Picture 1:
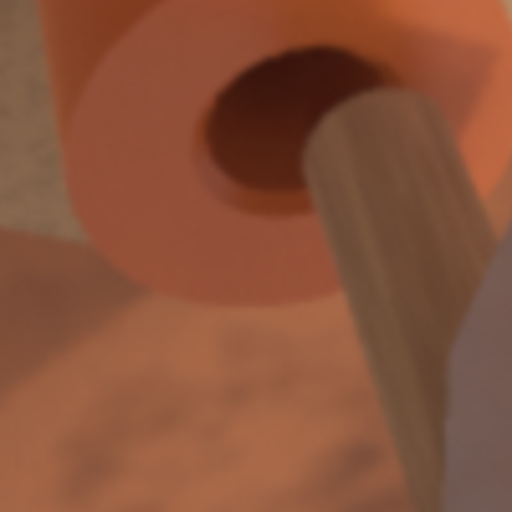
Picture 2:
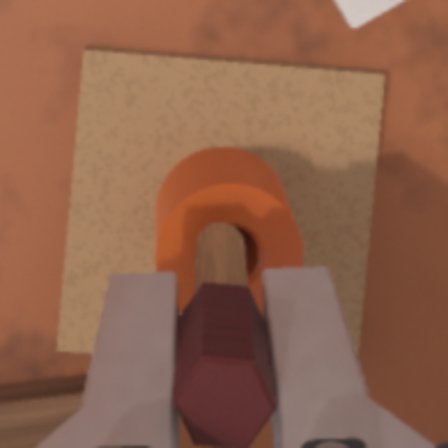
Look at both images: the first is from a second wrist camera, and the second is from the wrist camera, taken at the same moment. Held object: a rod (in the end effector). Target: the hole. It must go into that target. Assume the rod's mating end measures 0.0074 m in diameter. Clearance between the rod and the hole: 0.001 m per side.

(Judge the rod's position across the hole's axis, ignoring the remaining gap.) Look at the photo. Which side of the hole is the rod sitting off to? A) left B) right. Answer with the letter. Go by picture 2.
A

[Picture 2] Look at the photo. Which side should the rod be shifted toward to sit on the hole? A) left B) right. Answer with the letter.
B

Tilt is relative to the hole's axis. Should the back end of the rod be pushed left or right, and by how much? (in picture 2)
Right, 3.0°

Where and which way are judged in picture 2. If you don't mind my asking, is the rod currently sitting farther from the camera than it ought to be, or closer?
closer

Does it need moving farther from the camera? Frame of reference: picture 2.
Yes.

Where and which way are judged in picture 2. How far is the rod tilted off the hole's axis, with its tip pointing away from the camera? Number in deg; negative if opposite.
0.6
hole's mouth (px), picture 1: (302, 132)
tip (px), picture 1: (377, 150)
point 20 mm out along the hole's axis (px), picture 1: (396, 463)
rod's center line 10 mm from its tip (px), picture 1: (432, 297)
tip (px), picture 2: (220, 246)
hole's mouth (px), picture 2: (229, 257)
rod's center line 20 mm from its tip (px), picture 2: (221, 303)
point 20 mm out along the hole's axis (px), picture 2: (240, 315)
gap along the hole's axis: 3 mm
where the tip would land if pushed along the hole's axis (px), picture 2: (219, 239)
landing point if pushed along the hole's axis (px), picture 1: (366, 114)

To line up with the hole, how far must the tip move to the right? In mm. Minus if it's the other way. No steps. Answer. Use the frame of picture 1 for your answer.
-3

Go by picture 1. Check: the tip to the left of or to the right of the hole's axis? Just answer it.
right
